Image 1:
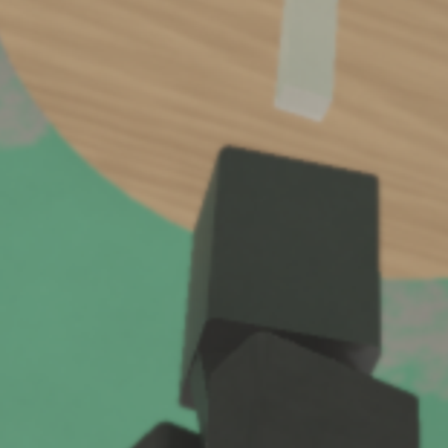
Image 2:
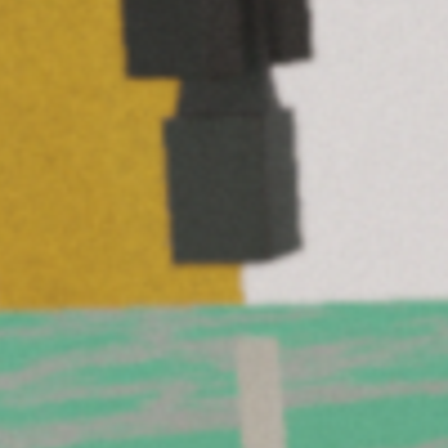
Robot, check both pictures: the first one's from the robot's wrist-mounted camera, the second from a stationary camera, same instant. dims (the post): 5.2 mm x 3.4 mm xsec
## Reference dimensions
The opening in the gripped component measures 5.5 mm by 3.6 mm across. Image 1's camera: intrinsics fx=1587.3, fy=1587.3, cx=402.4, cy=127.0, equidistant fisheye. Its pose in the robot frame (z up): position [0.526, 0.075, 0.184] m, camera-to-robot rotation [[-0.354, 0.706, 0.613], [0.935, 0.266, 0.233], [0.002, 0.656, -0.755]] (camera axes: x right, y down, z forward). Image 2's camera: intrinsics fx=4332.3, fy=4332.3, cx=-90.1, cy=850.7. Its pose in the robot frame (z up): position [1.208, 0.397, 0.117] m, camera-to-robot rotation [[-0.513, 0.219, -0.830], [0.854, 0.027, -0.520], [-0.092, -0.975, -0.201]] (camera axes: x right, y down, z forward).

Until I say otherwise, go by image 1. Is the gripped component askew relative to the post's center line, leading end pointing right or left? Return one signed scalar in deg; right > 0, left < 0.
-1

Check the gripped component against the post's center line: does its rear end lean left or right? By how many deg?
1 degree right

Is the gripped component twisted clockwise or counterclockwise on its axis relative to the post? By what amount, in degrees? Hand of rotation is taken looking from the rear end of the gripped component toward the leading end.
6 degrees counterclockwise

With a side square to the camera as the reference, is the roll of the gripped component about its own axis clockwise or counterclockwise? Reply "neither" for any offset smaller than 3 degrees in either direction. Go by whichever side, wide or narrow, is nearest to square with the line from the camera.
clockwise

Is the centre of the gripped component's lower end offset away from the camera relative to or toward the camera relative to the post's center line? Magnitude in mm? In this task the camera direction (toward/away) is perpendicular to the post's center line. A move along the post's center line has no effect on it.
3 mm away

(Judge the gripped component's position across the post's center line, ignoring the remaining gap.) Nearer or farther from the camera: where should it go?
nearer

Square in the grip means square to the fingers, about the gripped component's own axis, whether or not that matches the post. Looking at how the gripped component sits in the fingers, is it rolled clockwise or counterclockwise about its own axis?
counterclockwise
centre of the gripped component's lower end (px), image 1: (284, 205)
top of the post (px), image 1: (303, 103)
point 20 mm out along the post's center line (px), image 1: (293, 238)
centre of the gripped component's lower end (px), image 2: (237, 258)
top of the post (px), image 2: (256, 339)
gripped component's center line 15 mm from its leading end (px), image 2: (231, 156)
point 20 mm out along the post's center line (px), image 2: (245, 204)
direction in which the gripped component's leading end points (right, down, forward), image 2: [0.08, 0.96, 0.26]
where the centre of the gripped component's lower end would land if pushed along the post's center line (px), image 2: (244, 342)
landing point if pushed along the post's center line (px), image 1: (290, 124)
